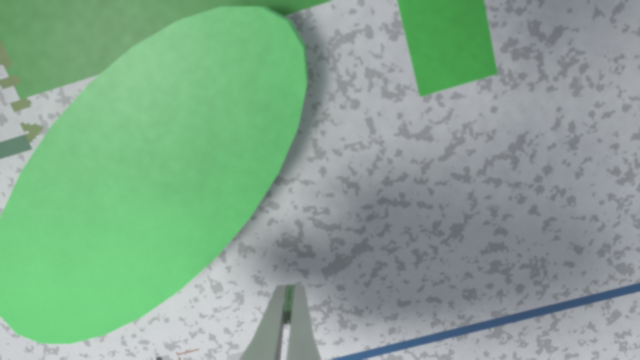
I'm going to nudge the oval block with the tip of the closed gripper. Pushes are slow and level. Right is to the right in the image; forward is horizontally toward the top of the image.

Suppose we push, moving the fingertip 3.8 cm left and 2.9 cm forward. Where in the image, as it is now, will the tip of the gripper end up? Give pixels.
(164, 207)

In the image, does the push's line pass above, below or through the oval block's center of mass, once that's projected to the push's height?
Through it

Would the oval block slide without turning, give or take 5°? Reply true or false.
true
